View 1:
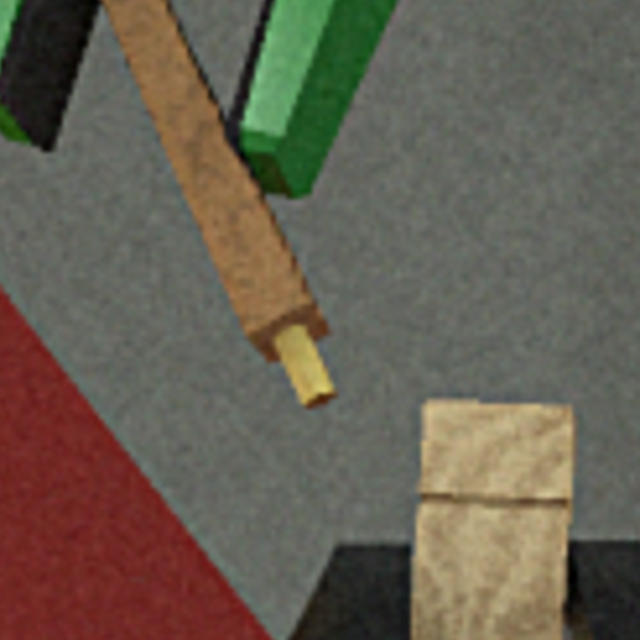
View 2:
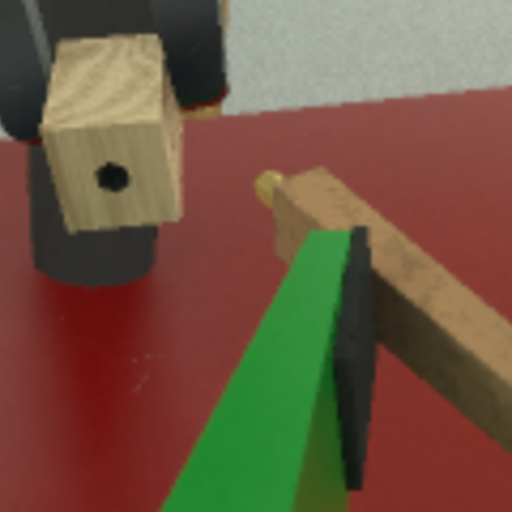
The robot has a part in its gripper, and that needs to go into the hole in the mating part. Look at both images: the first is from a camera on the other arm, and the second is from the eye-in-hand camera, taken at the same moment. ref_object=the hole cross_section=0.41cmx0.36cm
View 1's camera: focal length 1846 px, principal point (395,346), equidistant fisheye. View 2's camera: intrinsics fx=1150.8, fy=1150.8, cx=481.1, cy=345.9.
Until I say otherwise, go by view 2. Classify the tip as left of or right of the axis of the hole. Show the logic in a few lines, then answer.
Tip at (266,183), hole at (112,177)
Gap along the axis ≈ 1.7 mm
Pushed straight in, it lands at (265,176)
Its miss has a component of 152.9 px right
Scale that way ≈ 8.8 px/mm
Offset = 152.9 / 8.8 = 17.4 mm
=> Right
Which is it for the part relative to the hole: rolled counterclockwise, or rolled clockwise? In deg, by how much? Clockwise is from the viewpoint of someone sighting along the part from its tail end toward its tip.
Can't tell exactly from this view: probably between 22° clockwise and 14° counterclockwise. I'd look again from closer, or from another side.
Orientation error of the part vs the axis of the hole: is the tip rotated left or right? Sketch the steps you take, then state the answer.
Tip at (266,183)
30 mm back along its center line: (421,314)
If it were straight, that would be at (279,345)
The difference has a component of 144.6 px right
At about 9.9 px/mm, that's 144.6 / 9.9 = 14.6 mm
Its tail end leans asin(14.6 / 30) = 29° that way, so its tip points left
=> Left
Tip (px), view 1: (320,400)
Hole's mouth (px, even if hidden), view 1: (503,421)
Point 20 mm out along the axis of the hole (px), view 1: (514,214)
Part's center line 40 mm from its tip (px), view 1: (163,61)
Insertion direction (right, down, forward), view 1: [-0.07, 0.96, -0.27]
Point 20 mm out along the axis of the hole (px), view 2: (101,280)
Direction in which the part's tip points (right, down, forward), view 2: [-0.64, -0.53, 0.56]
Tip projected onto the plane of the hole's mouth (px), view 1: (319,417)
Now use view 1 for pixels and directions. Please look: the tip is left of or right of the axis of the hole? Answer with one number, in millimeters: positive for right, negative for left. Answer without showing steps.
-17.0
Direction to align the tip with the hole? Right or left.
Right
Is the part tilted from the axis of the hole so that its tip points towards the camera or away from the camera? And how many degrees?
Towards, 6°
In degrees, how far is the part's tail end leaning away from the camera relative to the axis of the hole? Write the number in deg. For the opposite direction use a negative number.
6
